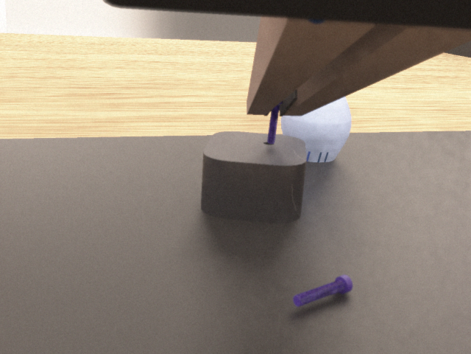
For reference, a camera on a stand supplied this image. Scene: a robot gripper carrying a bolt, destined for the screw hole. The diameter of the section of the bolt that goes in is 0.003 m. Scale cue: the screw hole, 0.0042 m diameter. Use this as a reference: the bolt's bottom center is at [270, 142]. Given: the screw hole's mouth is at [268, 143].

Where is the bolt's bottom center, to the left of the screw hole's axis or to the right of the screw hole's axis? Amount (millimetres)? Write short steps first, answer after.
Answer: Bottom at [270, 142], screw hole at [268, 143]
Gap along the axis ≈ 1.3 mm
Pushed straight in, it lands at [270, 145]
Its miss has a component of 1.9 px right
Scale that way ≈ 2.66 px/mm
Offset = 1.9 / 2.66 = 0.7 mm
So: 0.7 mm right

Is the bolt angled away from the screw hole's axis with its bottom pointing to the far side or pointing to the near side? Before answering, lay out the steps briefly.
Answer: Bottom at [270, 142]
10 mm back along its center line: [274, 117]
If it were straight, that would be at [273, 115]
The difference has a component of 1.0 px to the near side
At about 0.55 px/mm, that's 1.0 / 0.55 = 1.8 mm
Its back end leans asin(1.8 / 10) = 10° that way, so its bottom points to the far side
So: far side

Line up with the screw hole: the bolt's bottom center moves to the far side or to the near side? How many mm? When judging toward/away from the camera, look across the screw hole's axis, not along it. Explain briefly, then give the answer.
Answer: Bottom at [270, 142], screw hole at [268, 143]
Gap along the axis ≈ 1.3 mm
Pushed straight in, it lands at [270, 145]
Its miss has a component of 1.8 px to the near side
Scale that way ≈ 0.66 px/mm
Offset = 1.8 / 0.66 = 2.7 mm
So: 2.7 mm to the far side

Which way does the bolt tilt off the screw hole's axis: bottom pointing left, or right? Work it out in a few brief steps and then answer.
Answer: Bottom at [270, 142]
10 mm back along its center line: [274, 117]
If it were straight, that would be at [273, 115]
The difference has a component of 1.3 px right
At about 2.73 px/mm, that's 1.3 / 2.73 = 0.5 mm
Its back end leans asin(0.5 / 10) = 3° that way, so its bottom points left
So: left

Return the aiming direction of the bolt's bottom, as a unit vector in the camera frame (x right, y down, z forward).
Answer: [-0.09, 0.87, 0.48]
